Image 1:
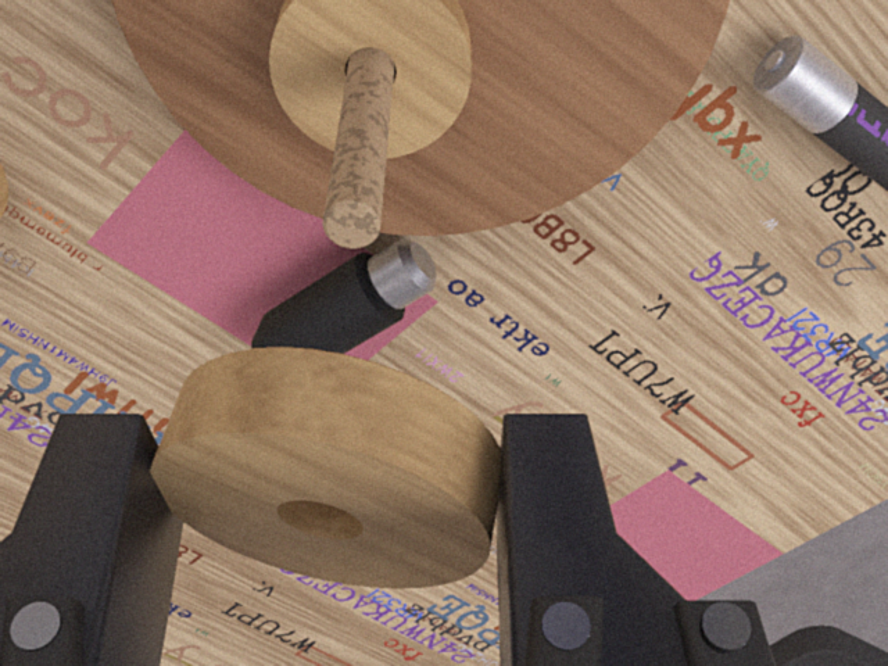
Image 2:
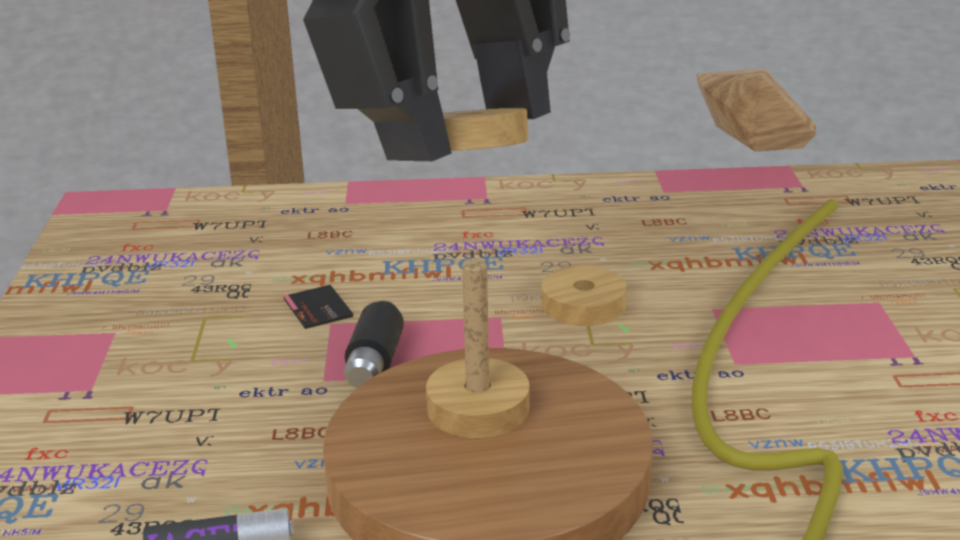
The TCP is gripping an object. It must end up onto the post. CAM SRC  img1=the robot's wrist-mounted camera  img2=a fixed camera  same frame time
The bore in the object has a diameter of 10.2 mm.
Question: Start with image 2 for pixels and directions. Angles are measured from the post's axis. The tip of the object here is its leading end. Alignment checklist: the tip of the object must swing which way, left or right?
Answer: left
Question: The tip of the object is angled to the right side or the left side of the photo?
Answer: It is angled to the right side.
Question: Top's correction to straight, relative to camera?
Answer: 18° toward the camera.
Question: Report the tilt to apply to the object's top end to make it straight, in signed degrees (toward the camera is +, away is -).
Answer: +18°
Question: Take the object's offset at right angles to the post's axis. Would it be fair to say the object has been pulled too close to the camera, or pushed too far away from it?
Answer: pulled
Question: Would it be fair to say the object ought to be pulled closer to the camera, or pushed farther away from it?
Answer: pushed
